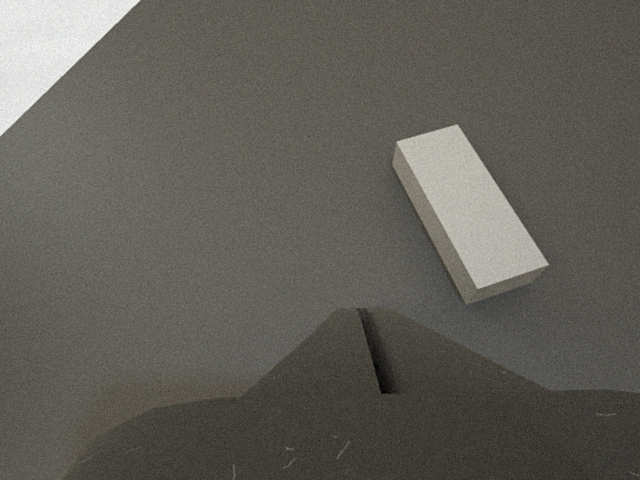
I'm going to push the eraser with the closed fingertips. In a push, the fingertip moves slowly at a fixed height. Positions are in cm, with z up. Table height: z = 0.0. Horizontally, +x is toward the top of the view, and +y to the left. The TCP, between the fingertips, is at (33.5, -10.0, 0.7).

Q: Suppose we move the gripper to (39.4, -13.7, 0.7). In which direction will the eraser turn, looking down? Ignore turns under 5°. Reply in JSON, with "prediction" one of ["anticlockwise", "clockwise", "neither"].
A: {"prediction": "clockwise"}

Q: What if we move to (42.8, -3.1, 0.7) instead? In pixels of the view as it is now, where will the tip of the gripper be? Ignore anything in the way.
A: (173, 99)
